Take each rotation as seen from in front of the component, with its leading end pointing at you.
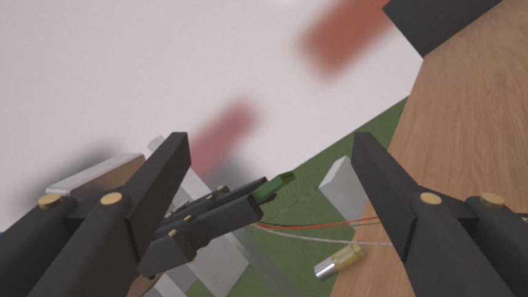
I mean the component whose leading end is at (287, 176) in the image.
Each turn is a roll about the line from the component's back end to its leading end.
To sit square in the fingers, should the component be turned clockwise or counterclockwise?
Counterclockwise

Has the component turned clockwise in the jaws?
Yes
